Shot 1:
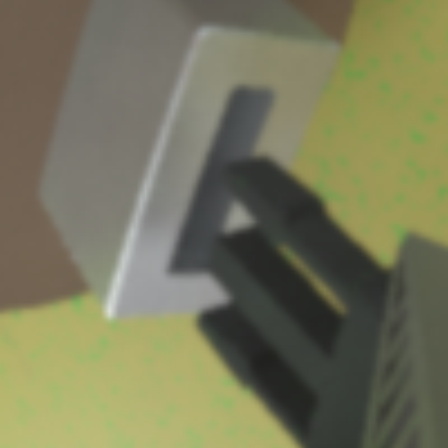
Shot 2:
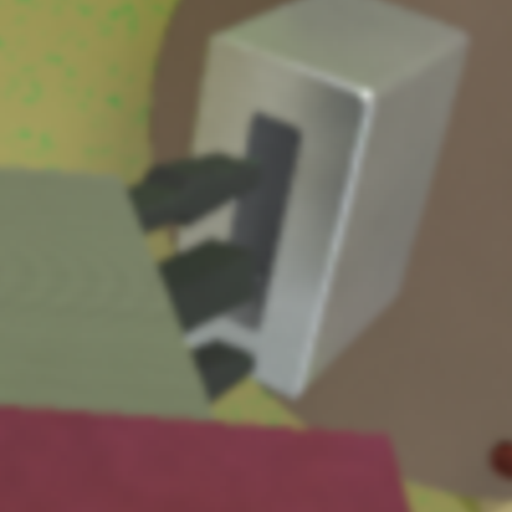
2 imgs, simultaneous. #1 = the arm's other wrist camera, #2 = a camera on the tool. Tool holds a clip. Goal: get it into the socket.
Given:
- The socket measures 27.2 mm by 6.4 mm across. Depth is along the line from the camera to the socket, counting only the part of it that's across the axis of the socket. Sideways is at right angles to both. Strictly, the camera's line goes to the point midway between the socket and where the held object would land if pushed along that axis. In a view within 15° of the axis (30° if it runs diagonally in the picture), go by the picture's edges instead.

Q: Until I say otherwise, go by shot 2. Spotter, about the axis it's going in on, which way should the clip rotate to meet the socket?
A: Clockwise
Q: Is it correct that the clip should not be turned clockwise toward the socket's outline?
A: No
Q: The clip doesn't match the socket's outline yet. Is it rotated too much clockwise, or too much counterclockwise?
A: It's rotated too much counterclockwise.
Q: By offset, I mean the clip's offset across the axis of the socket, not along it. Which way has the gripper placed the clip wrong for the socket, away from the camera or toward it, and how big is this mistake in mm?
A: Toward the camera, 3.0 mm.
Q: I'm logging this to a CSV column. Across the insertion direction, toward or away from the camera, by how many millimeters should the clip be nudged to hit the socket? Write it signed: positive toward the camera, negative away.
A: -3.0
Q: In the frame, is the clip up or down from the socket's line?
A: It's down from the line in the frame.
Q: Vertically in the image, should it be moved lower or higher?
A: Higher
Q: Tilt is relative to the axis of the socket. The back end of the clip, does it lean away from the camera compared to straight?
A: Yes
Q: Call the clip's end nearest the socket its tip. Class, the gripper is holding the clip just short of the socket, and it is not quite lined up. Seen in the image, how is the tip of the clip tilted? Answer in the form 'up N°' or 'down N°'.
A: down 7°
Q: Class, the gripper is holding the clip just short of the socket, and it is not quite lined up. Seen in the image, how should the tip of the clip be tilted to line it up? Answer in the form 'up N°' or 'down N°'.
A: up 7°
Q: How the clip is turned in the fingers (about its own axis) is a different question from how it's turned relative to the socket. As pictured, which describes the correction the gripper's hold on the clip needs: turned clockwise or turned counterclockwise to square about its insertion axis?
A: It needs to be turned clockwise.
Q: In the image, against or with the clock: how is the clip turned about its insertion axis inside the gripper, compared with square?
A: against the clock
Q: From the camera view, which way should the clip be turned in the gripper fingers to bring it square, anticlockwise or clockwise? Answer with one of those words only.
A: clockwise
